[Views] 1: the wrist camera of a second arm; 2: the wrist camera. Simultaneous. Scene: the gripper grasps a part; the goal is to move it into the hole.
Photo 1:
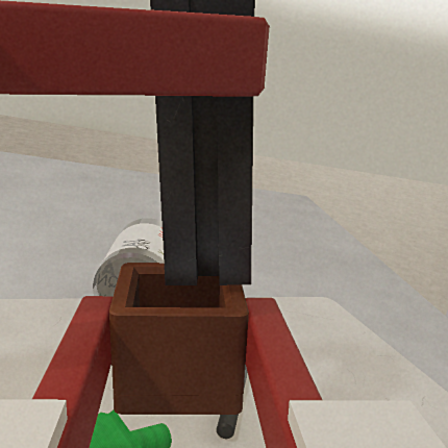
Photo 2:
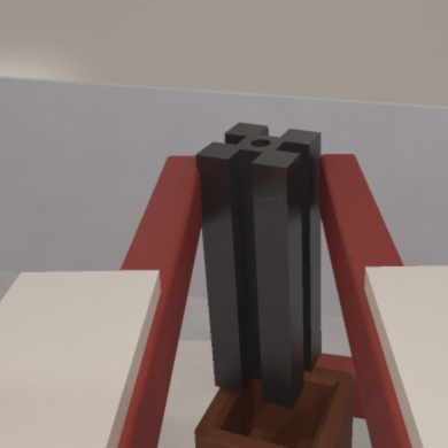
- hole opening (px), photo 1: (179, 285)
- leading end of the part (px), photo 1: (209, 269)
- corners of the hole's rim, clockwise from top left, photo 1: (138, 268), (220, 269), (226, 305), (131, 304)
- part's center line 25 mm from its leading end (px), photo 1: (207, 168)
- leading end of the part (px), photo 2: (269, 368)
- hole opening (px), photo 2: (278, 402)
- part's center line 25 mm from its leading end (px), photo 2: (266, 283)
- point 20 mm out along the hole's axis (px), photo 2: (277, 330)
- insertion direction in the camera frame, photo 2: [0.01, 0.95, 0.33]
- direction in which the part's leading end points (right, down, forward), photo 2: [0.03, 0.93, 0.37]
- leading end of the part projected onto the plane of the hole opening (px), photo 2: (269, 377)
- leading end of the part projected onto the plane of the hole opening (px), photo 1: (209, 278)

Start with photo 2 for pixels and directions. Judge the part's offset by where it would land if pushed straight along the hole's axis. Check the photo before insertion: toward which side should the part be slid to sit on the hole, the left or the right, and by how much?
The right, 2.0 mm

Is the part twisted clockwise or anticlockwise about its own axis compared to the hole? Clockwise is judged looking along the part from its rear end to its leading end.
clockwise

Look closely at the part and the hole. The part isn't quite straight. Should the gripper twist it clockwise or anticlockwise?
anticlockwise

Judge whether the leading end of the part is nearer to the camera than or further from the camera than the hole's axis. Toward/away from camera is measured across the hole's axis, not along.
further

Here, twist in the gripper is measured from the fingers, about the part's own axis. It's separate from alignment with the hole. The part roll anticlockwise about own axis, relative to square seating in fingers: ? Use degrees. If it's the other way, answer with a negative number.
-24.6

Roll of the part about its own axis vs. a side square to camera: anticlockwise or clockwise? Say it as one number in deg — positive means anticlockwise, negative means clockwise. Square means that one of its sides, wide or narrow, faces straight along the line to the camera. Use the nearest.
-25.3

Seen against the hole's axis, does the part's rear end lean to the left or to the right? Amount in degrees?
left, 1.1°

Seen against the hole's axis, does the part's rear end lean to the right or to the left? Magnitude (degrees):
left, 1.1°

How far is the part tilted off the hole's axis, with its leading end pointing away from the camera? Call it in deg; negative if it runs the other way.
2.5

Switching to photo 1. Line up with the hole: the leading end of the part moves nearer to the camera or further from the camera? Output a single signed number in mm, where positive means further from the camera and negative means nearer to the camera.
-5.0
